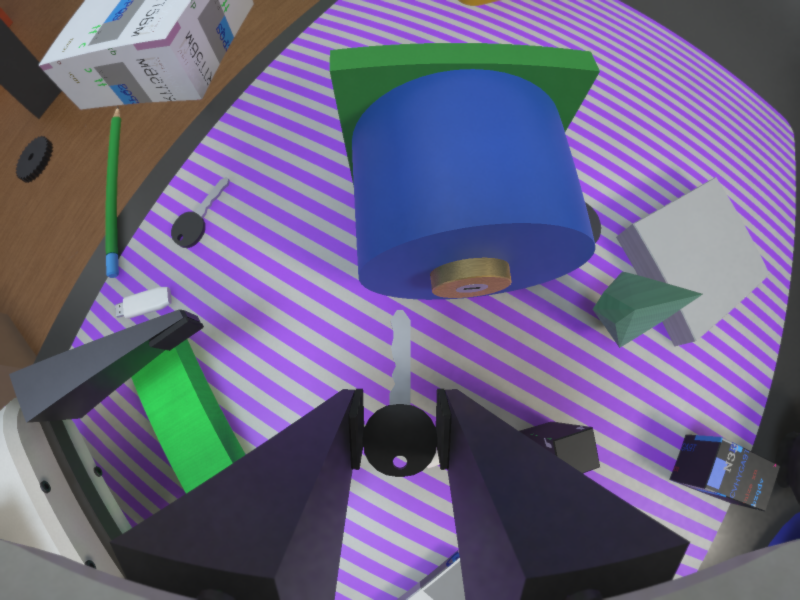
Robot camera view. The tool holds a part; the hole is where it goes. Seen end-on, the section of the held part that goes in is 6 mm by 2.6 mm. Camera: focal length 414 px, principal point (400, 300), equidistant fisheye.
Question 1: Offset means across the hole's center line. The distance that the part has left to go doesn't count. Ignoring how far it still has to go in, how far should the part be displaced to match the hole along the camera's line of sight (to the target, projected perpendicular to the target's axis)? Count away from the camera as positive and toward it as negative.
+28.5 mm
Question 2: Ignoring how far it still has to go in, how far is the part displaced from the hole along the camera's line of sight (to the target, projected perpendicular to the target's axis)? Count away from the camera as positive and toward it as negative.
-28.5 mm
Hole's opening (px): (471, 288)
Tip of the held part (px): (399, 311)
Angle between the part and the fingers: 67 degrees
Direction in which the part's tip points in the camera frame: [0.00, -0.97, 0.23]
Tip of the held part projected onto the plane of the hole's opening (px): (396, 273)
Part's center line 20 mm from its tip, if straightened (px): (405, 379)
